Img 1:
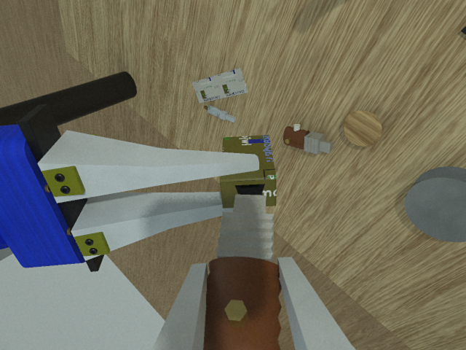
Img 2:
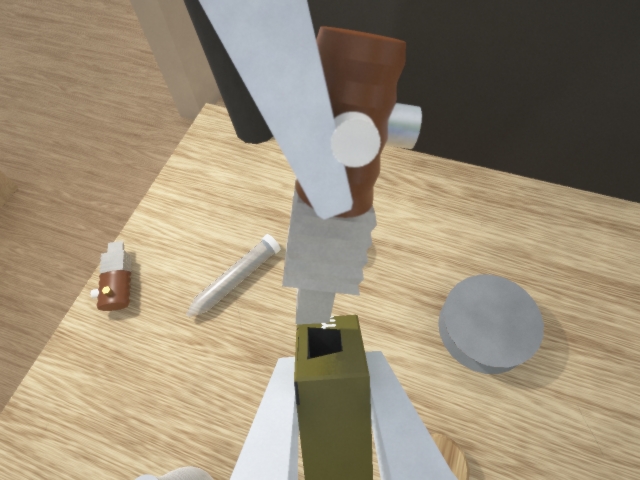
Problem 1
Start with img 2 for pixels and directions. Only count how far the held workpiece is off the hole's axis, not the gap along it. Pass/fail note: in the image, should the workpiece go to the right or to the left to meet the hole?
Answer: To the right
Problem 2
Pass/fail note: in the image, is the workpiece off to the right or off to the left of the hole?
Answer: Off to the left
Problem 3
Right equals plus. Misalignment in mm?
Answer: -3.0 mm
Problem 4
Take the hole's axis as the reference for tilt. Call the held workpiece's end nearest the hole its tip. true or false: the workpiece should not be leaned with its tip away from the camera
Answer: true
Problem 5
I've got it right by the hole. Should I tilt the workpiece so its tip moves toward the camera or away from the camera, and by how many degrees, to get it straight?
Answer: Tip toward the camera, 7°
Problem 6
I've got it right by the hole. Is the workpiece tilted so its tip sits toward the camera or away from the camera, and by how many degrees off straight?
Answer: Tip away from the camera, 7°
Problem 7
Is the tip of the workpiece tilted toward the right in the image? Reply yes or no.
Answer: no
